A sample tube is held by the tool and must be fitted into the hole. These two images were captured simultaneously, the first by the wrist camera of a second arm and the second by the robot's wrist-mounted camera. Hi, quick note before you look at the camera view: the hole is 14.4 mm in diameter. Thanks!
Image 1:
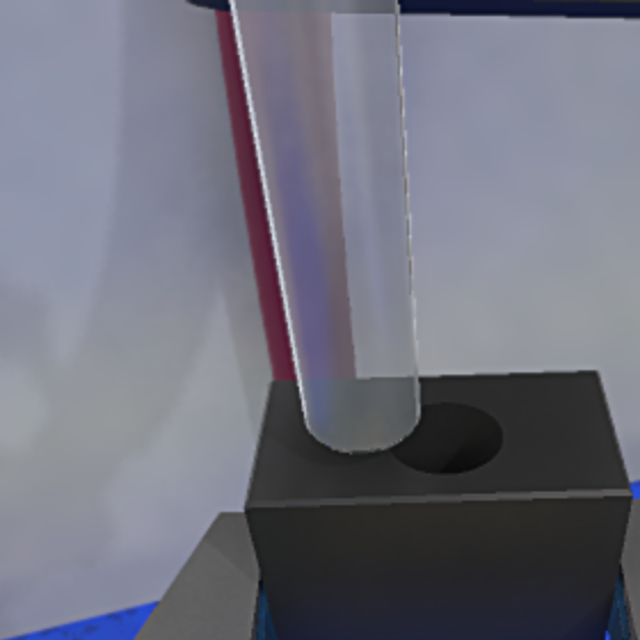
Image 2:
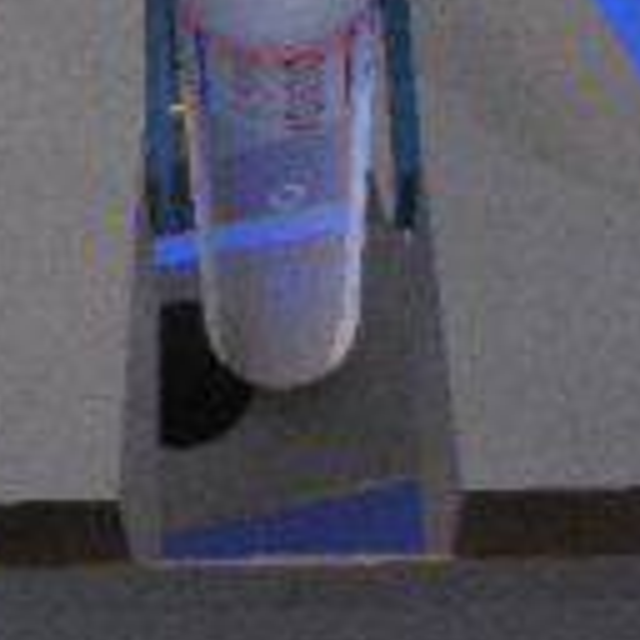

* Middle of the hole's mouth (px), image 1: [445, 436]
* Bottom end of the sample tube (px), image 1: [363, 420]
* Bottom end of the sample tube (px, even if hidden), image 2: [281, 319]
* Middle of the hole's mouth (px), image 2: [181, 373]
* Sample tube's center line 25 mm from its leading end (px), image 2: [278, 192]
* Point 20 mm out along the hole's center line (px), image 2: [168, 283]
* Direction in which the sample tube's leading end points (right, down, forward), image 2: [0.02, 0.57, 0.82]
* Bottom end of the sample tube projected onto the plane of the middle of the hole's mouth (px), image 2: [281, 336]
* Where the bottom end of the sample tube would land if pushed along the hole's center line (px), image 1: [366, 446]
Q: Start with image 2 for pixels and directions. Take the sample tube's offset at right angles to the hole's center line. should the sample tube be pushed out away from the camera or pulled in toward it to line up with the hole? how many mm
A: pulled in toward the camera, 2.7 mm
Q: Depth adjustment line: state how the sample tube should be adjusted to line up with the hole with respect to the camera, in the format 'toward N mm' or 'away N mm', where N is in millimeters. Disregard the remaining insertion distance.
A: toward 2.7 mm
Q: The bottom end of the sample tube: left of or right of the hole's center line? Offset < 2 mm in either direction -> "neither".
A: Right
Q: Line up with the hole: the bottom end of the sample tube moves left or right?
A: Left
